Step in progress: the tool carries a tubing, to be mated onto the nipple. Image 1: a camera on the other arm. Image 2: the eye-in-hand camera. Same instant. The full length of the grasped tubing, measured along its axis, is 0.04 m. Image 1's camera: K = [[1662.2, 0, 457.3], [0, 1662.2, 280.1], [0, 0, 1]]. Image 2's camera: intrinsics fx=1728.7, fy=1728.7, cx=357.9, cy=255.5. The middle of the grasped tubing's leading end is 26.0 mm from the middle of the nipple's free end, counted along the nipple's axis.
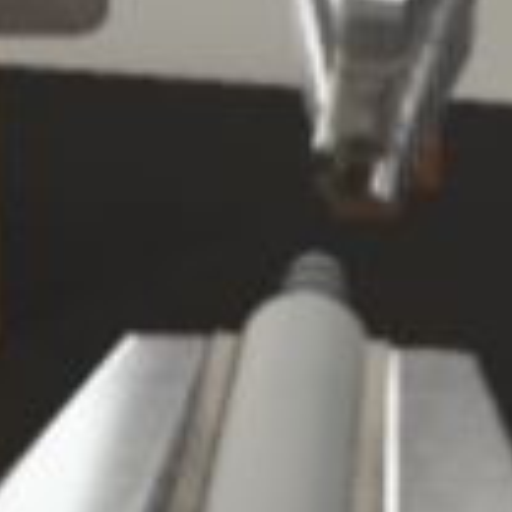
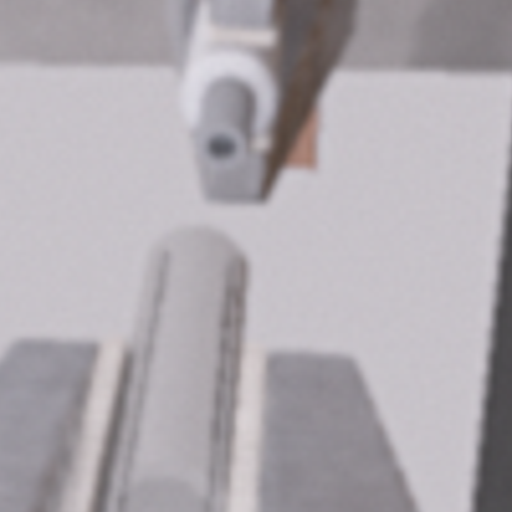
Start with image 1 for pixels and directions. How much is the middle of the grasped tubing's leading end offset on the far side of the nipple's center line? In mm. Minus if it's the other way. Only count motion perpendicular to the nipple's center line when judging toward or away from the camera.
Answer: -1.1
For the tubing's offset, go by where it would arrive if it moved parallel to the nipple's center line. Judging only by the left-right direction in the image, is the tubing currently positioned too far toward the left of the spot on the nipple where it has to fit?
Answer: No
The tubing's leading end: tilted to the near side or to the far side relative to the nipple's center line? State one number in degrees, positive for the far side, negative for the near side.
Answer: 0
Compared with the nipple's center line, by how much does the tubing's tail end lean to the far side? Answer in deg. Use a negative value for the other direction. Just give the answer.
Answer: 0
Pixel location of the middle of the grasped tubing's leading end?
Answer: [352, 171]
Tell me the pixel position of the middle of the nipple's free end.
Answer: [316, 278]
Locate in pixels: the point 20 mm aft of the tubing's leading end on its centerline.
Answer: [362, 112]
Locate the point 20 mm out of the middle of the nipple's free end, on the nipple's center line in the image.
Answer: [329, 198]
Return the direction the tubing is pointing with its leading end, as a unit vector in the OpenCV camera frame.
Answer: [-0.01, 0.42, -0.91]
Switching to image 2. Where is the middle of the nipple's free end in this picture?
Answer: [222, 147]
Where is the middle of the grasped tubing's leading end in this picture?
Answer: [197, 269]
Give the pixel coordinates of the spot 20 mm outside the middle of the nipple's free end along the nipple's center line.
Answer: [211, 222]
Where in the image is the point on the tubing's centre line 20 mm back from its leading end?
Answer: [183, 376]
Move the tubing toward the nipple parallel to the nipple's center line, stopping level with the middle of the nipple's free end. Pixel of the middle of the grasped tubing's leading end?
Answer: [213, 165]
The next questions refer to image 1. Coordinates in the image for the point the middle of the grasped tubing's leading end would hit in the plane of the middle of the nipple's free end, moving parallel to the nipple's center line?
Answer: [339, 271]
